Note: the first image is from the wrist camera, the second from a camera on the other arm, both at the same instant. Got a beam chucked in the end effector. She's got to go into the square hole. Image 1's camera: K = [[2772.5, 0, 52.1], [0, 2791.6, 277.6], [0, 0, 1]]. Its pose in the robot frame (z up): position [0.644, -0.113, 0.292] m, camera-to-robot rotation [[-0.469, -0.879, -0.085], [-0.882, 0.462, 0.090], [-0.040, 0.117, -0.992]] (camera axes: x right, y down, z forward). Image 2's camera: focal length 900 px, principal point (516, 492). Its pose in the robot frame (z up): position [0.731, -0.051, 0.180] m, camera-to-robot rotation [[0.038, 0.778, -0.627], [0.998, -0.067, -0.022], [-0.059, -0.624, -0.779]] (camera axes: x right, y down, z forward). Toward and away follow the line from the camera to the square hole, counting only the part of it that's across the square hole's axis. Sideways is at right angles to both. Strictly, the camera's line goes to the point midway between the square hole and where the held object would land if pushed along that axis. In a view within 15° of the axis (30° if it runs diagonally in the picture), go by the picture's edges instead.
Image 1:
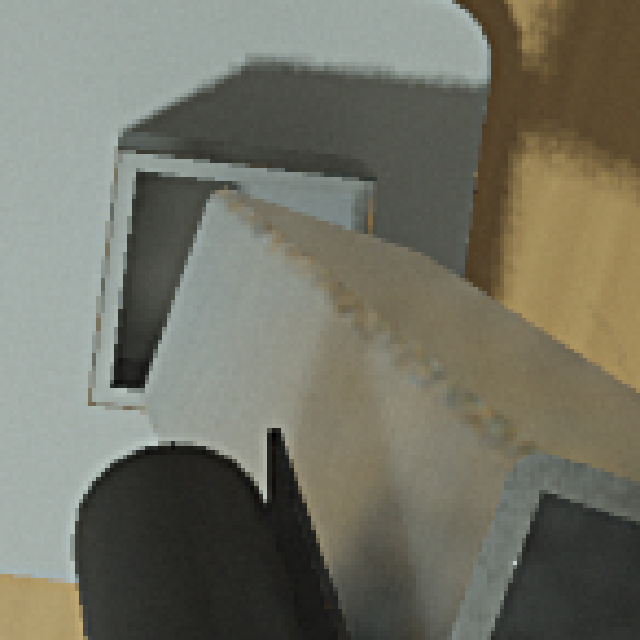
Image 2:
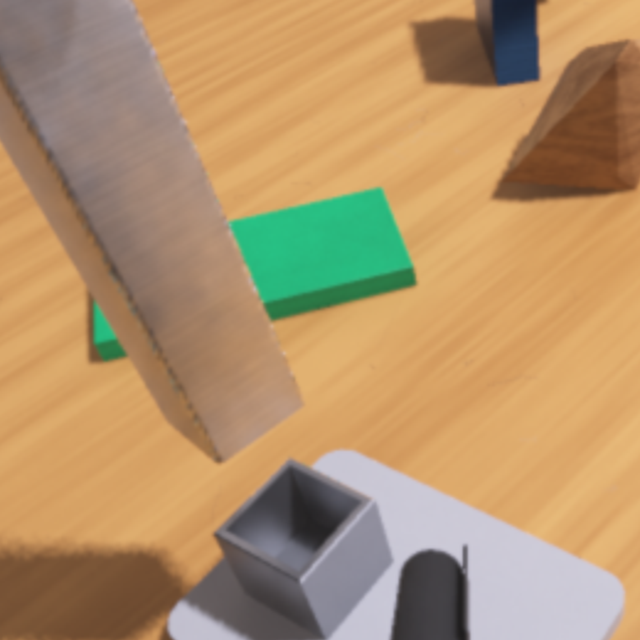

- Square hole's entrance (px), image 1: (231, 292)
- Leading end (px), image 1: (287, 334)
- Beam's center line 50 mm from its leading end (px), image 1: (392, 447)
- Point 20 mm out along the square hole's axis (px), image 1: (236, 320)
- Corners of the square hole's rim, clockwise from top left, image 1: (135, 170), (354, 196), (326, 413), (110, 387)
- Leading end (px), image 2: (235, 411)
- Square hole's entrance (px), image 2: (294, 515)
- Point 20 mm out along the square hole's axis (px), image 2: (268, 453)
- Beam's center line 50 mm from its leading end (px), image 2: (109, 164)
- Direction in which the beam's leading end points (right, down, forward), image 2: [0.14, 0.66, 0.74]
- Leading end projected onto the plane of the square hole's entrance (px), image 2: (278, 510)
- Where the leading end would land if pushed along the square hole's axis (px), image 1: (273, 290)

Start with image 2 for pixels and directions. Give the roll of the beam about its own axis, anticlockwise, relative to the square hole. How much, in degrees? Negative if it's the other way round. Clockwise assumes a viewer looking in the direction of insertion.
-12

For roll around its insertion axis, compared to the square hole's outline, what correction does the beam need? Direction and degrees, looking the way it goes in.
Counterclockwise 12°

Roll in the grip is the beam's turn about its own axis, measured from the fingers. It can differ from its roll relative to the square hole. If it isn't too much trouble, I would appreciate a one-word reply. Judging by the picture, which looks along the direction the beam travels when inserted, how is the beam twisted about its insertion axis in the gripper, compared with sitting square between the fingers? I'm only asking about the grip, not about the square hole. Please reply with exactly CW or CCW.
CW

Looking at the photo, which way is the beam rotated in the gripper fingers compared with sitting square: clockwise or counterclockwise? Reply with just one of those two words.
clockwise

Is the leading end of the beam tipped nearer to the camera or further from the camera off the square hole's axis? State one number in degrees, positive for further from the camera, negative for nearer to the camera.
-5

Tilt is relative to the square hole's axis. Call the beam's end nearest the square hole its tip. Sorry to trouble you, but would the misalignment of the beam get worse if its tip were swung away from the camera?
No

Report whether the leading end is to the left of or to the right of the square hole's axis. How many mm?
Left, 3 mm

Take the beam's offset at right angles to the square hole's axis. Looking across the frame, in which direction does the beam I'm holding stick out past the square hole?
To the left.

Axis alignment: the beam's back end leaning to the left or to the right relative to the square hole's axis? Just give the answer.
Left

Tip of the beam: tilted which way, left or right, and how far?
3° to the right

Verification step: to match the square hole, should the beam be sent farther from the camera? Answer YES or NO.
NO

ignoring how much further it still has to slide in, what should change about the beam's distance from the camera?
make it closer

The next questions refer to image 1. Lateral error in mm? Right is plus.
4 mm

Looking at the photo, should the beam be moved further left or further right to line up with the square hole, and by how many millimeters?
Further left, 4 mm
